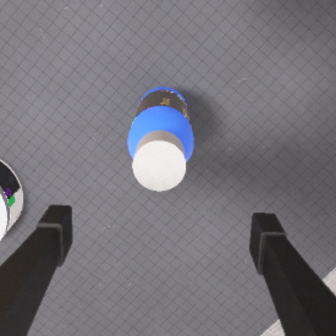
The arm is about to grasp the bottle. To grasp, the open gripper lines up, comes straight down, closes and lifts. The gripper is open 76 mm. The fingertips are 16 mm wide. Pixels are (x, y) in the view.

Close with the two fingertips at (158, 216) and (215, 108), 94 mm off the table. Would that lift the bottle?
No
